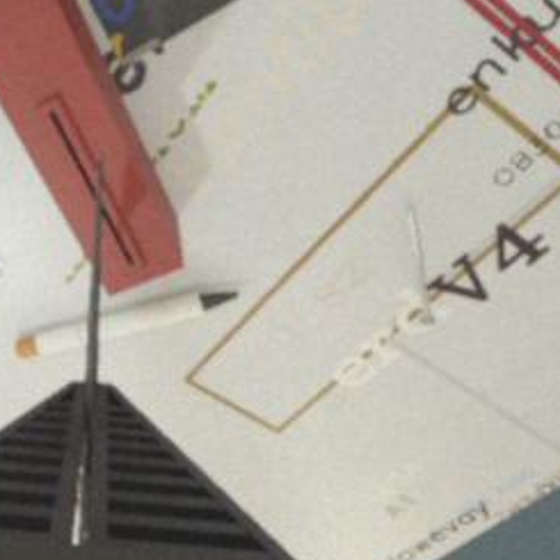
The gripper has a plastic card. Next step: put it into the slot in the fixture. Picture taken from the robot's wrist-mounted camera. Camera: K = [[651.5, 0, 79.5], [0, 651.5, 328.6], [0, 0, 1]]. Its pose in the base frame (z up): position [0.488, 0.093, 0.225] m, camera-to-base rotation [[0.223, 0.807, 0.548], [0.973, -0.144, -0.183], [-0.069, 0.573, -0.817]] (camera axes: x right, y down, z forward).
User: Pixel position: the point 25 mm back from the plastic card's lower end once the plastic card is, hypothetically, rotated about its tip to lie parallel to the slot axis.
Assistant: (88, 295)
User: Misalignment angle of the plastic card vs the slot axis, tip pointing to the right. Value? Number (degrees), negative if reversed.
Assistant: -2
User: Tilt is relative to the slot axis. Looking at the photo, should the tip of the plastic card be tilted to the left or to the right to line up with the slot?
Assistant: To the right.
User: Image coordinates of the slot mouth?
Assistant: (94, 193)
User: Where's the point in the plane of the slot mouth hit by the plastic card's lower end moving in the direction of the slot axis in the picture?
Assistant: (98, 203)
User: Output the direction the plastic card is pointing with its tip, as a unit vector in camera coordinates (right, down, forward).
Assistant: [0.04, -0.59, 0.80]
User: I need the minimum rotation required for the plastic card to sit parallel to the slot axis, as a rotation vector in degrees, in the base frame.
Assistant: [2, -2, 0]
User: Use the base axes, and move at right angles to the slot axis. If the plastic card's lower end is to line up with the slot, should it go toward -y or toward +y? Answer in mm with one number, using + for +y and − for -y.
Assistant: -0.7
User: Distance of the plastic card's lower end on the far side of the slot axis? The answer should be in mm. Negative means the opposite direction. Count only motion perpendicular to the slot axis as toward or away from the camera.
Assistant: +3.1
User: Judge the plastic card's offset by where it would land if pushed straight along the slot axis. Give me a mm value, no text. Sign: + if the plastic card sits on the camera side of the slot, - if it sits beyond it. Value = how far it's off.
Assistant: -3.1
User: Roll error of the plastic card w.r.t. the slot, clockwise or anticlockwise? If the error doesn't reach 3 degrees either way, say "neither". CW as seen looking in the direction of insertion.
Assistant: clockwise
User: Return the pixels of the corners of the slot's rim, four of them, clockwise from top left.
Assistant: (48, 114), (54, 111), (134, 263), (129, 265)
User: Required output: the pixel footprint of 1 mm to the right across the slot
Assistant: 3.3
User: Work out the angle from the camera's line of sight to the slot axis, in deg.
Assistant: 23
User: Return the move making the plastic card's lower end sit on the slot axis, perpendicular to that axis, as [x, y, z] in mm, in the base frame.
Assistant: [-3.5, -0.7, 0.0]
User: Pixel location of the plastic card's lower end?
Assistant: (94, 246)
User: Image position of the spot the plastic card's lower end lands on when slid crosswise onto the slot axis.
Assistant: (89, 235)
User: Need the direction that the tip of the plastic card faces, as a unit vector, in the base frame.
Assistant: [-0.03, -0.03, -1.00]
